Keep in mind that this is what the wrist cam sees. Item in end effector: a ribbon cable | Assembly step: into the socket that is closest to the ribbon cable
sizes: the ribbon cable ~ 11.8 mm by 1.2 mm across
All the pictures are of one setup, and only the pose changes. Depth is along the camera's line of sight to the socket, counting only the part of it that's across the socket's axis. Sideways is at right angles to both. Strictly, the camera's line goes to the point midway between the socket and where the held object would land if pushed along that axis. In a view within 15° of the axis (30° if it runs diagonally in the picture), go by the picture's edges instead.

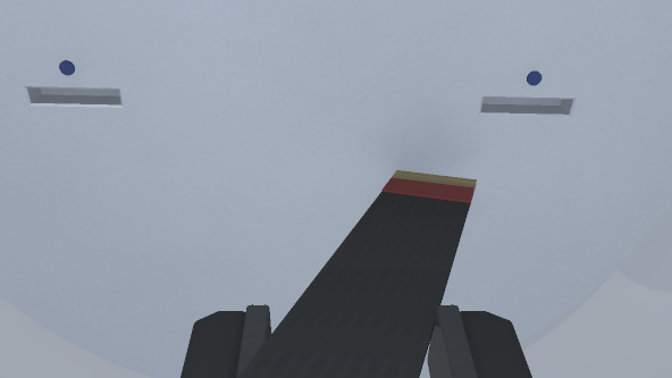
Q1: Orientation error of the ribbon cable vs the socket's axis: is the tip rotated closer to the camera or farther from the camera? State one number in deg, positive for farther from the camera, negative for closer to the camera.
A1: 19
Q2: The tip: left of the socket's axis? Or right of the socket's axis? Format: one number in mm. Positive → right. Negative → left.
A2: -16
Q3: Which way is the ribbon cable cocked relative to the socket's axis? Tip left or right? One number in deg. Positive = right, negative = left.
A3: 10
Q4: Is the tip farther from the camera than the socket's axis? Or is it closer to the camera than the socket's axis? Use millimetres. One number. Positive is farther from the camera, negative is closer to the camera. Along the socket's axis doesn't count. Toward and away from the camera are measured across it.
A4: 1
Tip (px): x=435, y=178

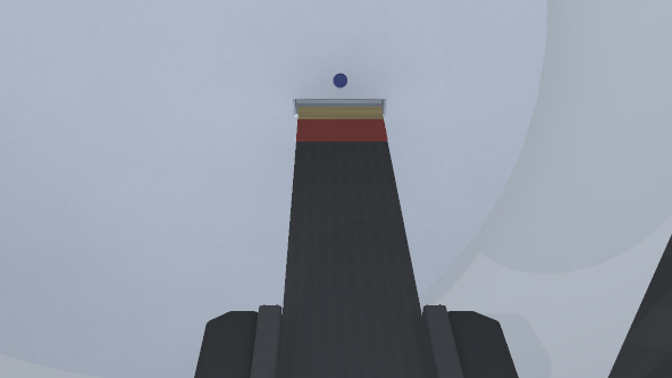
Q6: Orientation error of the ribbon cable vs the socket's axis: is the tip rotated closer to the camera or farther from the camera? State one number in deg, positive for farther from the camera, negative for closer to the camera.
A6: 0
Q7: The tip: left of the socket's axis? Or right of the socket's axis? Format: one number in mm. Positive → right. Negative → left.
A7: 0
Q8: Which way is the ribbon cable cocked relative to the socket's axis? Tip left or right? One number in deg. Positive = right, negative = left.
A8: 0
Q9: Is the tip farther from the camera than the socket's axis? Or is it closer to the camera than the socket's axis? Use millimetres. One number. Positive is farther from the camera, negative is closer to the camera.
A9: 0
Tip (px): x=339, y=110

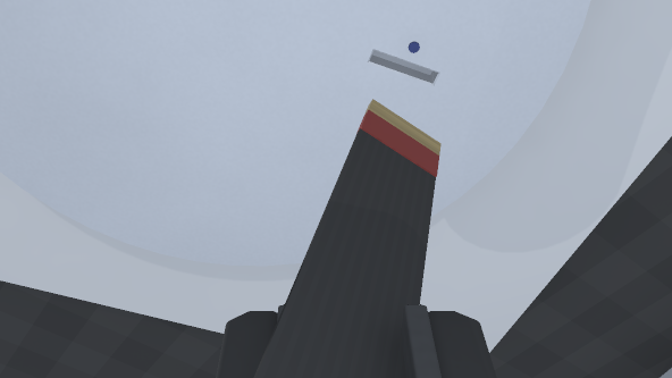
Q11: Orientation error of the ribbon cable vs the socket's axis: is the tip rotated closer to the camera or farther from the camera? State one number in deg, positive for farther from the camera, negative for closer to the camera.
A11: 8
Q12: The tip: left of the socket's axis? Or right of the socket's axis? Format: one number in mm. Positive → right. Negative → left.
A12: -2
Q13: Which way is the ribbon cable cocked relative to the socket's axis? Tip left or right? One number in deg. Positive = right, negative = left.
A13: 10
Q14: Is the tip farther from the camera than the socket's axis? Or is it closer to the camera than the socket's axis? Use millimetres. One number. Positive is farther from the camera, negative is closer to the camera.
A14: -4
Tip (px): x=404, y=124

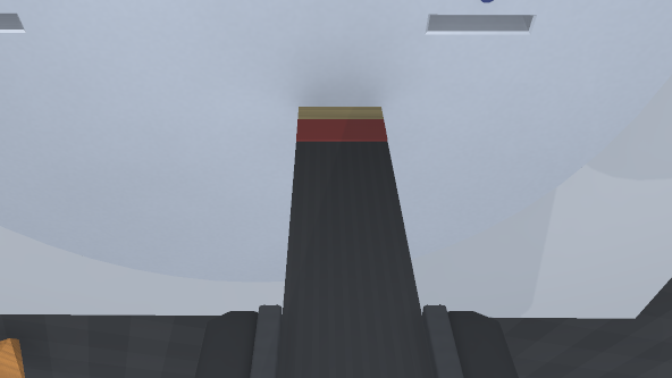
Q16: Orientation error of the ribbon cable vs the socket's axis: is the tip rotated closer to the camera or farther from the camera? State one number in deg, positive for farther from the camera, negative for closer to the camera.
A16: 16
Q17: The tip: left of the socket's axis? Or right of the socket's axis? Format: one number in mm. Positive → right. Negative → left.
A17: -20
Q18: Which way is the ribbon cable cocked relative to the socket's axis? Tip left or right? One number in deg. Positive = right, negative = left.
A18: -4
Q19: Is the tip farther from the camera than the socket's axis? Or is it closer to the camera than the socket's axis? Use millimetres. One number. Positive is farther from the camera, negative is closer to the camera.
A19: 9
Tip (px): x=339, y=110

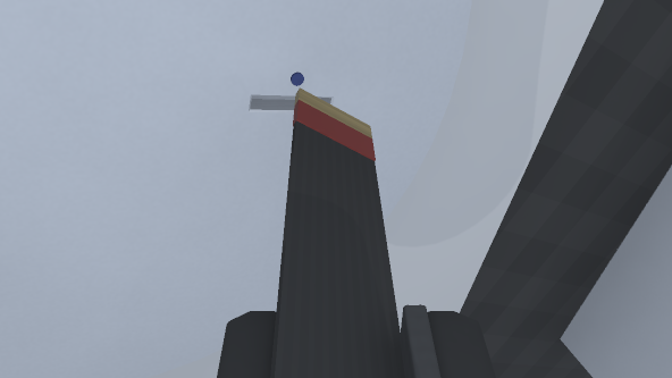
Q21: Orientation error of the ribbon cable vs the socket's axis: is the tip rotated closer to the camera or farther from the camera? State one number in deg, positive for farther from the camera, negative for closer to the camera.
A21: 14
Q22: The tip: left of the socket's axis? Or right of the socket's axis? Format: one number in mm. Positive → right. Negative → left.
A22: 4
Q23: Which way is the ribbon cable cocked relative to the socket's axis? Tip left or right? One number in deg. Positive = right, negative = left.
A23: 15
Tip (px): x=333, y=110

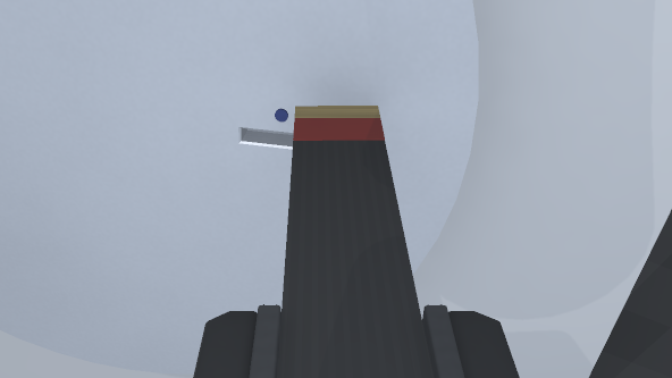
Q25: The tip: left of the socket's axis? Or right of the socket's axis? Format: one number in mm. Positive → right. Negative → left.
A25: 6
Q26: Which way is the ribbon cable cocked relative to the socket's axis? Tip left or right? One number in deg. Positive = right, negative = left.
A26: -9
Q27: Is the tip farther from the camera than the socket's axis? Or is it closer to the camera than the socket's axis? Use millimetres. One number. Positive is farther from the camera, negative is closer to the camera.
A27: -9
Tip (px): x=336, y=109

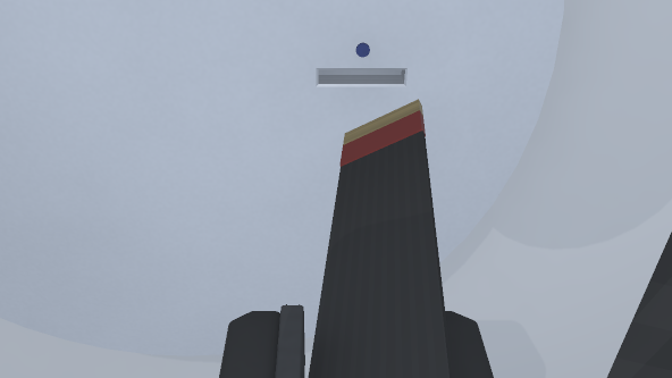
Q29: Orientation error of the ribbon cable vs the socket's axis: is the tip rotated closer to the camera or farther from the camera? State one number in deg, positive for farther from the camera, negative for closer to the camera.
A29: 3
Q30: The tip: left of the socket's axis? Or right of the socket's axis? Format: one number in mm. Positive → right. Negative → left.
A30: 2
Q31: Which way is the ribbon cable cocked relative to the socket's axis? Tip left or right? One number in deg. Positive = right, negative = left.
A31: 5
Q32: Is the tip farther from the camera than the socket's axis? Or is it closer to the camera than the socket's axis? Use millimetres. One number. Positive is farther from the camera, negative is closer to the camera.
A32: 5
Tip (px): x=382, y=119

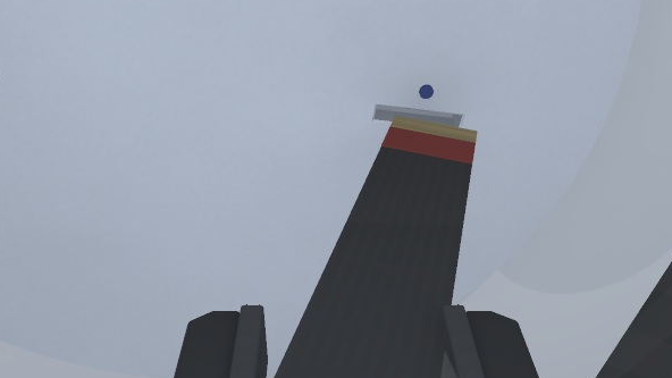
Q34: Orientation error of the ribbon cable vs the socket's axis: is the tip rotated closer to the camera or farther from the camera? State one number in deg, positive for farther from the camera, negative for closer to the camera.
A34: 12
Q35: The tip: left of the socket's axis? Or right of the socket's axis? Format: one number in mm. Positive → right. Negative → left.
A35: 2
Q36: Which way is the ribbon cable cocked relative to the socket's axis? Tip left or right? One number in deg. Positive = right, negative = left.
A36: 16
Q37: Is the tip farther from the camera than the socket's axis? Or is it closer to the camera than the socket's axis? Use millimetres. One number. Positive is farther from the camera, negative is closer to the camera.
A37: 1
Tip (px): x=434, y=126
